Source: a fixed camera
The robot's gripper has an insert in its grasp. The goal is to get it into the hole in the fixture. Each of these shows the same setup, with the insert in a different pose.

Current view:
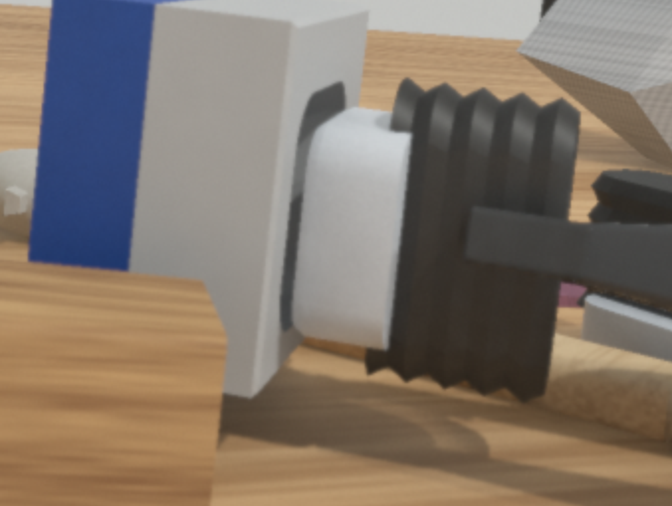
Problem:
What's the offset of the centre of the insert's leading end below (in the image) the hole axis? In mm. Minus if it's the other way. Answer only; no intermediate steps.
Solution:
1.9
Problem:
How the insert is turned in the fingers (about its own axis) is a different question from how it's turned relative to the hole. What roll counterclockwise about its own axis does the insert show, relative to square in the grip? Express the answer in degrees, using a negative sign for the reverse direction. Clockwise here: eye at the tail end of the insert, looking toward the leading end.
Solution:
15
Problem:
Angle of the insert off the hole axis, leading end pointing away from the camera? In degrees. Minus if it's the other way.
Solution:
0
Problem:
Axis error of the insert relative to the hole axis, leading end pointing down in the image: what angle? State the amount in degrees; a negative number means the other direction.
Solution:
0
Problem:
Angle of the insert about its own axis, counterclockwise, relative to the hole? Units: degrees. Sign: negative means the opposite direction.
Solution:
1
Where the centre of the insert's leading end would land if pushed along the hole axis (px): (310, 213)

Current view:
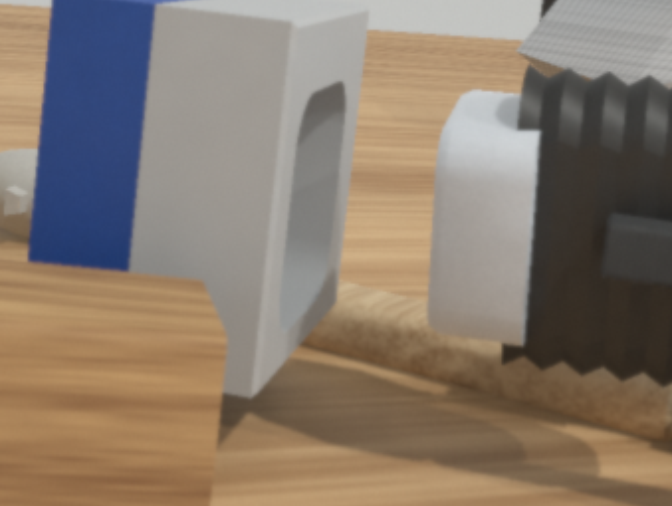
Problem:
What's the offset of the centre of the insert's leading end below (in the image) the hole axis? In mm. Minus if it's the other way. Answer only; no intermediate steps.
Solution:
-2.1
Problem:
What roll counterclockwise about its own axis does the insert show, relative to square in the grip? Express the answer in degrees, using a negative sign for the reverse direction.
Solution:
9
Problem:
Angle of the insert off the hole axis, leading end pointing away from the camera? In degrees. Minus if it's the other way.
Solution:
1
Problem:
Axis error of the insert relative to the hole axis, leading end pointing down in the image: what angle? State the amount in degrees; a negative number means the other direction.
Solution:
2
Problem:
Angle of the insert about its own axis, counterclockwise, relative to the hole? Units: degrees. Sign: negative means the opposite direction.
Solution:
9
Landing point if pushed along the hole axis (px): (315, 187)

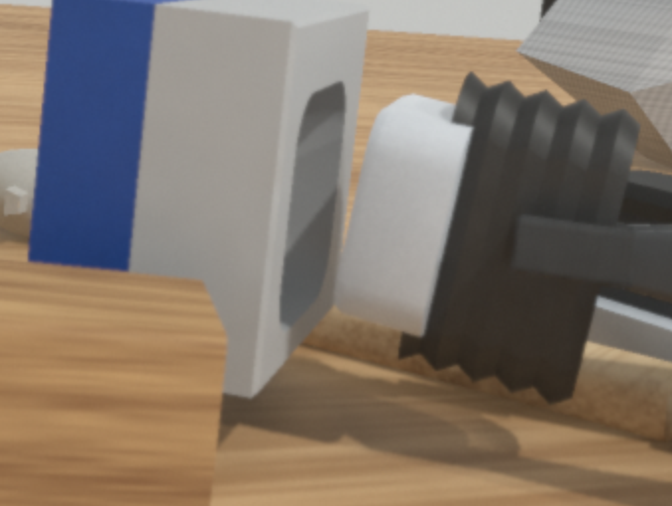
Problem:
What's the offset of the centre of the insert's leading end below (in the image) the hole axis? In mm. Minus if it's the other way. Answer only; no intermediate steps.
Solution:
-1.9
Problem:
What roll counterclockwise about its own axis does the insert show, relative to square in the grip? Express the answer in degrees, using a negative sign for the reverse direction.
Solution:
10
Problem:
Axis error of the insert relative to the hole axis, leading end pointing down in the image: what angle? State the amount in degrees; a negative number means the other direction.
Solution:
-6
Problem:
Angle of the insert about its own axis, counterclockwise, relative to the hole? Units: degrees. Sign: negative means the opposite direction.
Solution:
1
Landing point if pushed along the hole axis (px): (318, 189)

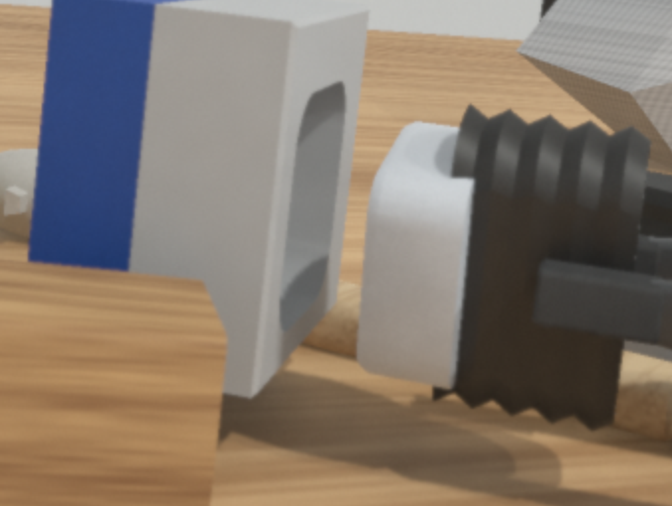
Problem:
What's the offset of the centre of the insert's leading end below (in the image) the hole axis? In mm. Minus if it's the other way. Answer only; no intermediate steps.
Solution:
4.3
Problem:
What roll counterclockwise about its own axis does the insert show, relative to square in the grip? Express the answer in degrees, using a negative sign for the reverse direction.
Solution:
13
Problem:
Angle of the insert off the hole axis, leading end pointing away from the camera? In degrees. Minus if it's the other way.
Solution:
1
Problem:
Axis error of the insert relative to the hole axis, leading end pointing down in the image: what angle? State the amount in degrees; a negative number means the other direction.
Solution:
0
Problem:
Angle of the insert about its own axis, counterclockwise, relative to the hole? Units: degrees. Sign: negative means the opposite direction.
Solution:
13
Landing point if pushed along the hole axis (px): (305, 229)

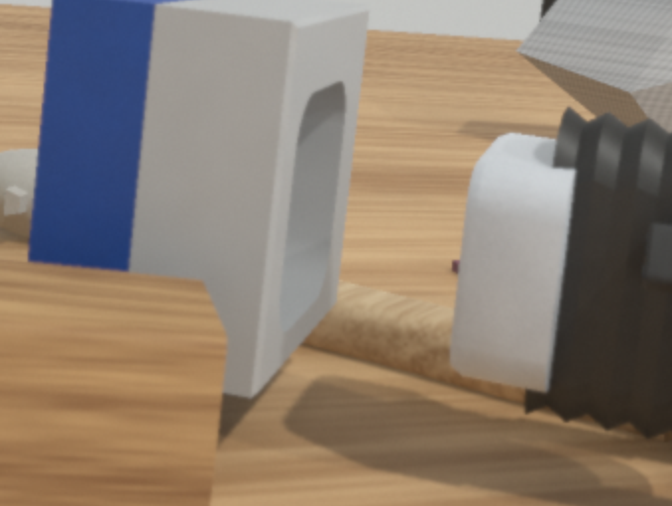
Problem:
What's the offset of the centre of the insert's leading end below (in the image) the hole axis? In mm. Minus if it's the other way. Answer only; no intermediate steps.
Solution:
2.9
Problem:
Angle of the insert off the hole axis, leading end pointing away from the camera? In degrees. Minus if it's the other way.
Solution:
3
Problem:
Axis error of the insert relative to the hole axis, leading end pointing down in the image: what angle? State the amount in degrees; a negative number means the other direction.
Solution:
-1
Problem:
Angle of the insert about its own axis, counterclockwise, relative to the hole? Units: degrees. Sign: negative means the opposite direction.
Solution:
4
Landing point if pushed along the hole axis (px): (307, 220)

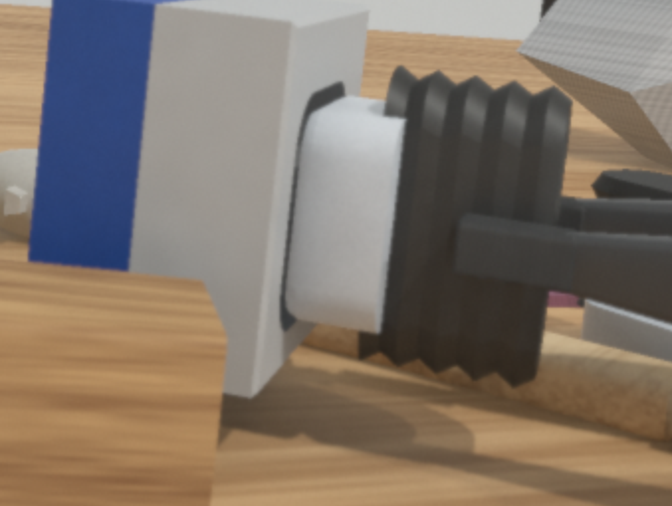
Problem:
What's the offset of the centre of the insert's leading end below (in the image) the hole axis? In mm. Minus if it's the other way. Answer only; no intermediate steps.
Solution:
0.0
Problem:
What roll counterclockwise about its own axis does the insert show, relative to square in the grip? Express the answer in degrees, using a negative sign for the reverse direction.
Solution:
0
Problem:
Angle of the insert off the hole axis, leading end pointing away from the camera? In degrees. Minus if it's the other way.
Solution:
0
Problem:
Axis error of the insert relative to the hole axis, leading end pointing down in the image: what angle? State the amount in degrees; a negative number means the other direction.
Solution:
0
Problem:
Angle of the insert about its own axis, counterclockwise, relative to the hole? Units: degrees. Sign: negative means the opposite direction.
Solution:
0
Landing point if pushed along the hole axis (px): (314, 201)

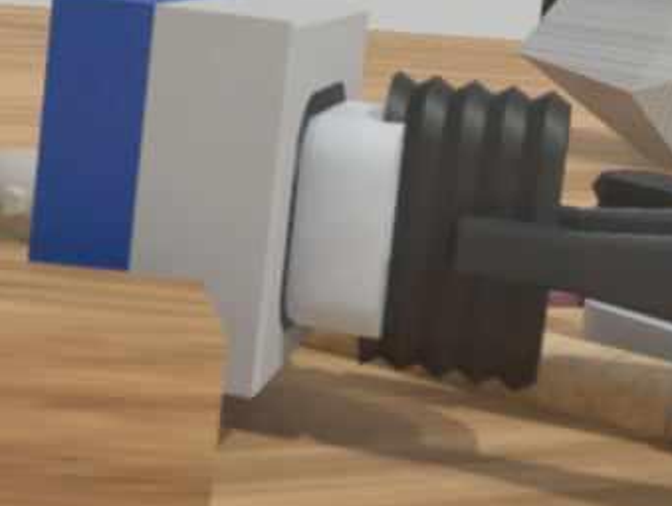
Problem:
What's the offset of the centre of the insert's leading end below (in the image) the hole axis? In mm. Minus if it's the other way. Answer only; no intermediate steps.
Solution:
0.7
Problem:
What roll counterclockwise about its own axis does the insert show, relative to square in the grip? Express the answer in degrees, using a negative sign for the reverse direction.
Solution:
3
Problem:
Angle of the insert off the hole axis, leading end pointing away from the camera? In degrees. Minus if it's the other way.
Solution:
0
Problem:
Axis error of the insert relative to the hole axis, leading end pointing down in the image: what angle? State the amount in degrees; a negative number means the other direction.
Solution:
0
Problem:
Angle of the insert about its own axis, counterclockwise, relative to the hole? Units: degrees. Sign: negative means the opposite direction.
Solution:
0
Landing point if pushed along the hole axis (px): (314, 206)

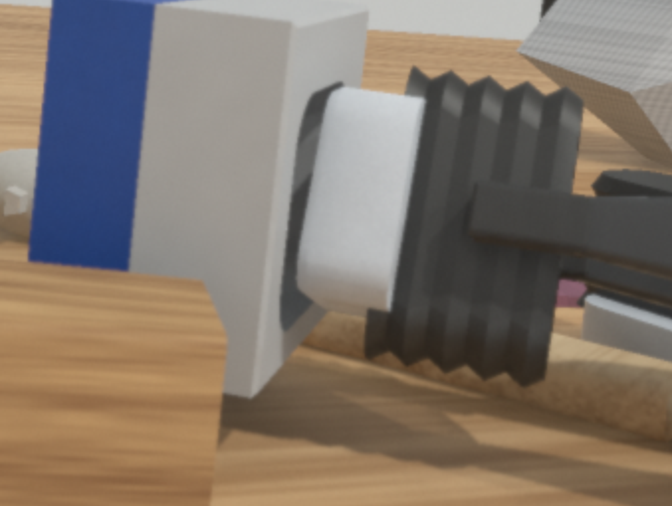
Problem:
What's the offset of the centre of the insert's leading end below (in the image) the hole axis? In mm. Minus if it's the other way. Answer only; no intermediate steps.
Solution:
-0.5
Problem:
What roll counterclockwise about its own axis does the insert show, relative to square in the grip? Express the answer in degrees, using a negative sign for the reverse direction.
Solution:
0
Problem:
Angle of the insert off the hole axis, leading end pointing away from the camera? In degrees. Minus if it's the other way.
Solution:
-1
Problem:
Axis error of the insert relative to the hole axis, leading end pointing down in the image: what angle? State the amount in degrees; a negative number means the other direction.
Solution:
0
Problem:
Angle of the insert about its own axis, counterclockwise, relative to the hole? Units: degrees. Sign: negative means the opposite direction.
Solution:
-20
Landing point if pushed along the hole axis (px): (315, 198)
